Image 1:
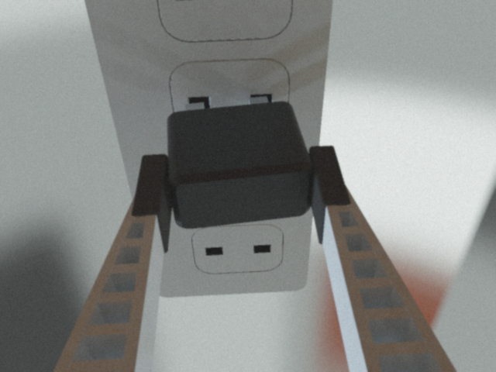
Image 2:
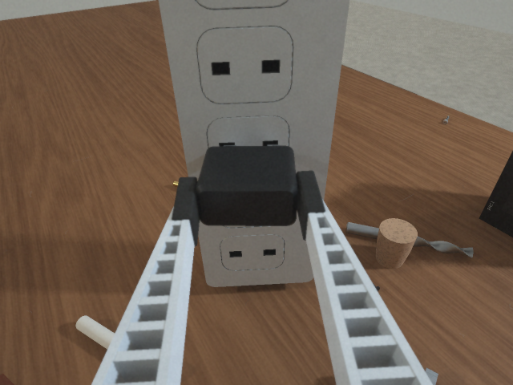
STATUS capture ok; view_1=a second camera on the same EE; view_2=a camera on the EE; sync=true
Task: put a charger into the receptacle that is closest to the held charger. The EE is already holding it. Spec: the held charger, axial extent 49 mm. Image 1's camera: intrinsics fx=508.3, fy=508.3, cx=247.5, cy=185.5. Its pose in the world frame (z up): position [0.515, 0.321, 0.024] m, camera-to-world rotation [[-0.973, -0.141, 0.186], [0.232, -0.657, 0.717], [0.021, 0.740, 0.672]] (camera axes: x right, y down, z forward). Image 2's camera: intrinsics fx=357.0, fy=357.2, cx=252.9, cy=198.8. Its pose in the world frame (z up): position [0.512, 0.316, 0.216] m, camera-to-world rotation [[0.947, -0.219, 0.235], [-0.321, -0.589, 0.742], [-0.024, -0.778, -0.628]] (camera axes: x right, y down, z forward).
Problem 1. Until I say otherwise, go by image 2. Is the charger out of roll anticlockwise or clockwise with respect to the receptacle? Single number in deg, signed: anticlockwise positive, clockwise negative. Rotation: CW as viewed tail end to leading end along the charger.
0
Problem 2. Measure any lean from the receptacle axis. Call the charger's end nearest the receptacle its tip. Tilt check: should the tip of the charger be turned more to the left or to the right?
left
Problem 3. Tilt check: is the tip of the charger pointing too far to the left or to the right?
right
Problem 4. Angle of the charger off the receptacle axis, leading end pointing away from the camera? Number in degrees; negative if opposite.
1
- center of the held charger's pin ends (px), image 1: (226, 104)
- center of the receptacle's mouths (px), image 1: (230, 102)
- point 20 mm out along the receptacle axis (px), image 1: (231, 136)
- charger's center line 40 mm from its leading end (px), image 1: (240, 180)
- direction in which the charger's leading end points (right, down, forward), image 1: [-0.13, -0.68, 0.72]
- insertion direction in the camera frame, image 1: [-0.05, -0.67, 0.74]
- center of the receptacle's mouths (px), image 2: (248, 146)
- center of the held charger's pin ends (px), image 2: (251, 147)
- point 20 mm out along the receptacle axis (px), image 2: (250, 168)
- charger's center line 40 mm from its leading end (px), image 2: (247, 195)
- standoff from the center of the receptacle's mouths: 1.3 mm
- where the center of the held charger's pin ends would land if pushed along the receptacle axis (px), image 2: (251, 146)
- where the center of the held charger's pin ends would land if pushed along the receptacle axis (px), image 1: (226, 102)
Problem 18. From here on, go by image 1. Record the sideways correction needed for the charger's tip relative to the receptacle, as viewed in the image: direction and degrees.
Right, 5°
